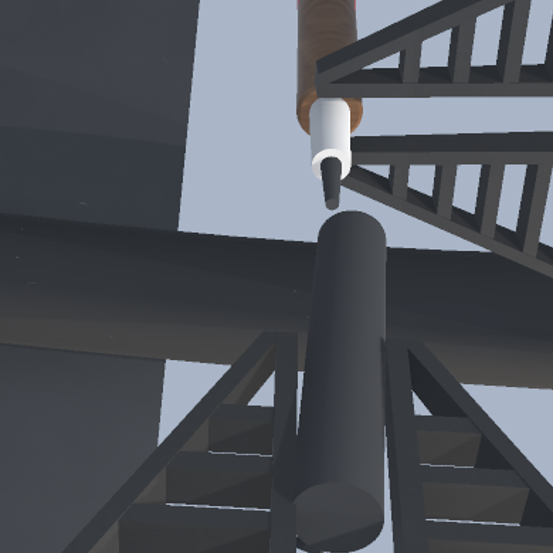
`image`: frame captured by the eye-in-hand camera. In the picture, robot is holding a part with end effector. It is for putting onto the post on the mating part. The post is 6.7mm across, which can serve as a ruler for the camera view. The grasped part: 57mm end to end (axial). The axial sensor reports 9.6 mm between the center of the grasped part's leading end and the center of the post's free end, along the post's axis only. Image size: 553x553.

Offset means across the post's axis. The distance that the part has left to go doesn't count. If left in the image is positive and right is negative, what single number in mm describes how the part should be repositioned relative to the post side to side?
+3 mm
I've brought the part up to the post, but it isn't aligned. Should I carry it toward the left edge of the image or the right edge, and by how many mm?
The left edge, 3 mm
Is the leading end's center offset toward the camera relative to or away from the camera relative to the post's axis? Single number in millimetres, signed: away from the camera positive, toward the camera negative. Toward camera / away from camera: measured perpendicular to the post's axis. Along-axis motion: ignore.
0
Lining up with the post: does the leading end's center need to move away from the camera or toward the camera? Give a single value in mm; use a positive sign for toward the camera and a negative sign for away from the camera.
0
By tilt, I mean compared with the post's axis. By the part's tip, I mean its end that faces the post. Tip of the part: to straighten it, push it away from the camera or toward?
Toward
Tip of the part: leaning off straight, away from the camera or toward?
Away
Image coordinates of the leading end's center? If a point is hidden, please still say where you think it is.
[351, 239]
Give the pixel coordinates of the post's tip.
[332, 204]
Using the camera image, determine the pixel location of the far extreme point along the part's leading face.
[352, 268]
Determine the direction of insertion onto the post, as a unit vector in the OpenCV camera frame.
[0.05, -0.62, 0.78]
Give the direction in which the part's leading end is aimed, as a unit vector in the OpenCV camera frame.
[0.11, -0.55, 0.83]
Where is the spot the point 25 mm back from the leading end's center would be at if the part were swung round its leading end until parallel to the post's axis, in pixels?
[357, 354]
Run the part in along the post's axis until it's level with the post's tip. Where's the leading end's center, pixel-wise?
[349, 201]
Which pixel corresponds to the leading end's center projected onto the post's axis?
[333, 242]
